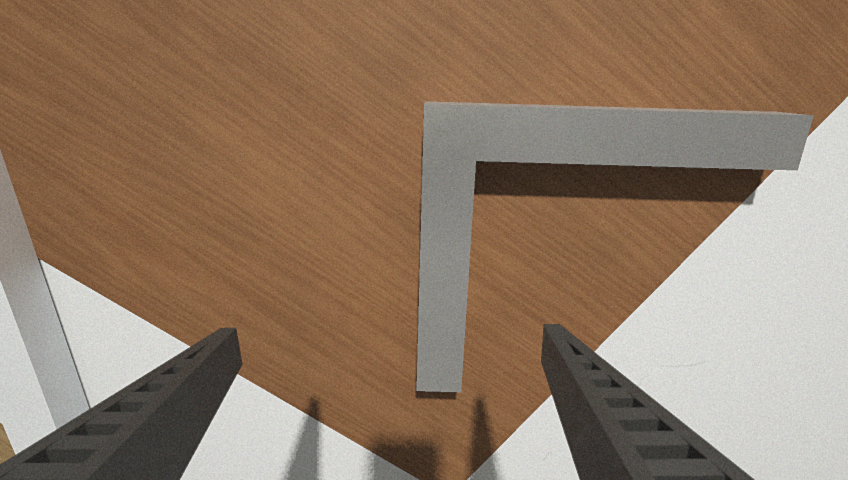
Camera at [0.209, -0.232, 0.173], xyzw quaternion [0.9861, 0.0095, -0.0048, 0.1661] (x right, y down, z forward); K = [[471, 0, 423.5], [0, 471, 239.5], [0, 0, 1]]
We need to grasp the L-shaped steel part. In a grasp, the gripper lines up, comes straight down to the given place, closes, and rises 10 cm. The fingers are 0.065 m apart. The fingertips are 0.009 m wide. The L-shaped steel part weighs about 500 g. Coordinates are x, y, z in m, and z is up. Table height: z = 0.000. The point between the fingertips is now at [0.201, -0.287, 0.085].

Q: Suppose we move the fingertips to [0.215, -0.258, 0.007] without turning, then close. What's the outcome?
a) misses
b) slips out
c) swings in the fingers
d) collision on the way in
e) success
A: d

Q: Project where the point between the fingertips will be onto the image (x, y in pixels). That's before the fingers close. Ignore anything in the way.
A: [447, 156]

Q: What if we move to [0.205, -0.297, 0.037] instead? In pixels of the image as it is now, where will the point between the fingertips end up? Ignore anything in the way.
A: [413, 291]

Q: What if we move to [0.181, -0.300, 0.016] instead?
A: [350, 273]

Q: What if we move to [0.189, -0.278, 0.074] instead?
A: [340, 286]

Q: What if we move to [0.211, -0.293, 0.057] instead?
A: [434, 311]
